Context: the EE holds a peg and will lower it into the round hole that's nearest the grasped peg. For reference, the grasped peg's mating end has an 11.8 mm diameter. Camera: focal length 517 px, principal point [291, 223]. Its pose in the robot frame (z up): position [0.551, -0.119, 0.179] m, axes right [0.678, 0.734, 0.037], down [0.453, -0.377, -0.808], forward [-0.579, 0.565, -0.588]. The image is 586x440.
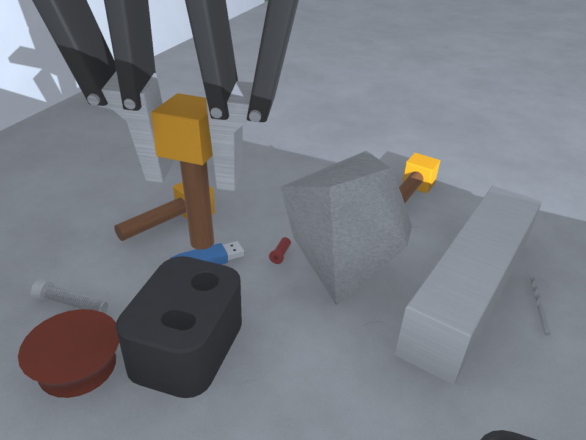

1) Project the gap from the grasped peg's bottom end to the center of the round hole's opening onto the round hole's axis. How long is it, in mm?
29.7 mm
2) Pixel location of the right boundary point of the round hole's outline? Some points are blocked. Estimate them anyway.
[218, 279]
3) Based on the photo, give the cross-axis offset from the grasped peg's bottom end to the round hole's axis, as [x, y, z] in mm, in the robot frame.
[-3.8, 2.0, 0.0]
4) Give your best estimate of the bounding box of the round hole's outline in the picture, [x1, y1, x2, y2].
[191, 271, 218, 290]
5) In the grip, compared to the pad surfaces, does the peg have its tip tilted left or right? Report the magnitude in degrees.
1° right
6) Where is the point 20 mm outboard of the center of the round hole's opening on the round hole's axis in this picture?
[202, 251]
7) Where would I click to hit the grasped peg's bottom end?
[202, 242]
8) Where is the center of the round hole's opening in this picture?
[204, 280]
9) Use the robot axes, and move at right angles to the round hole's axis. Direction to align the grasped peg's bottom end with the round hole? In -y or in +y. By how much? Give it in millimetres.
2.0 mm +y
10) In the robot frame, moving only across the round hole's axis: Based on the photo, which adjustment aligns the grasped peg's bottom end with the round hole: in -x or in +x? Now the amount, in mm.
3.8 mm -x
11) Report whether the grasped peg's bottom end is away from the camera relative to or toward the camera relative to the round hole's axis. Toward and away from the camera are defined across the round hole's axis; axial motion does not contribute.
Toward
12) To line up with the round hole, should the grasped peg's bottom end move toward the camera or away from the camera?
Away
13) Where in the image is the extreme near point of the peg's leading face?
[203, 249]
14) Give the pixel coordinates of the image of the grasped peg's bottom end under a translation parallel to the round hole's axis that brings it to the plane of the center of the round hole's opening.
[205, 286]
